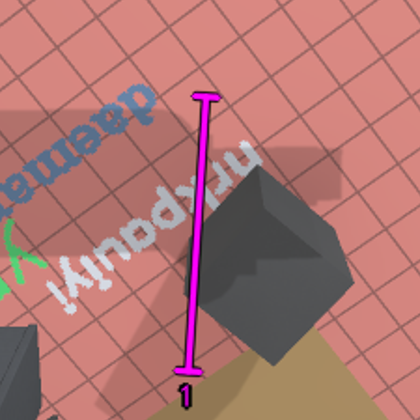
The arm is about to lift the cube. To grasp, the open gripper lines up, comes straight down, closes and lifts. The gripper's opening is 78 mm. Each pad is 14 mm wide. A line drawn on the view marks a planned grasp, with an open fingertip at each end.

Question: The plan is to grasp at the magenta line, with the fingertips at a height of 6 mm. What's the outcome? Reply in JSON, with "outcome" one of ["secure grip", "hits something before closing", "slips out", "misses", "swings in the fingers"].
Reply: {"outcome": "slips out"}
